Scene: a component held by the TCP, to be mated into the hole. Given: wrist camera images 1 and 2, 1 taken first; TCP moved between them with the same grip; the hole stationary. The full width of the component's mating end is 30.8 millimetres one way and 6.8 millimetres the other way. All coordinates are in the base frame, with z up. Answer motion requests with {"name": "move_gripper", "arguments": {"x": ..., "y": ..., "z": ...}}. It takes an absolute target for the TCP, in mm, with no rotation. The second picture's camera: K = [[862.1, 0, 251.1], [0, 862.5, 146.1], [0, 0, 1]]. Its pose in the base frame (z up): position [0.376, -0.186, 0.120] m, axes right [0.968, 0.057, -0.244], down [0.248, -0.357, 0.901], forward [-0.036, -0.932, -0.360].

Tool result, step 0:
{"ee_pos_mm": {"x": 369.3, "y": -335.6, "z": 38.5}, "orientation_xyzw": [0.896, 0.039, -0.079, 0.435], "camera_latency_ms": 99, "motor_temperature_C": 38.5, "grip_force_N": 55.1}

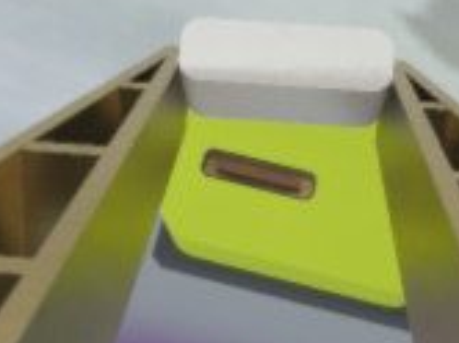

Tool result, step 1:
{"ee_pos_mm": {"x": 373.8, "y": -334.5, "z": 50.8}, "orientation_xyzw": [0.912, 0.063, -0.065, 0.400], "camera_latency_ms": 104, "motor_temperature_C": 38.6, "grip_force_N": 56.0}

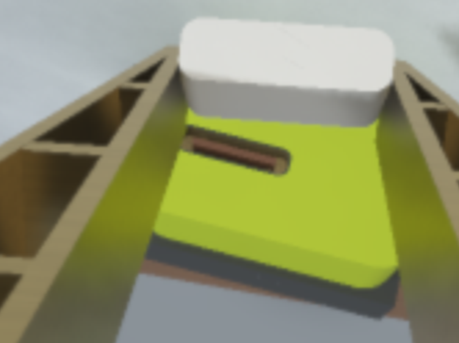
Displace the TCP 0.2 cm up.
{"name": "move_gripper", "arguments": {"x": 373.8, "y": -334.5, "z": 52.8}}

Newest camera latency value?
104 ms

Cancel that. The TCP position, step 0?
{"x": 369.3, "y": -335.6, "z": 38.5}
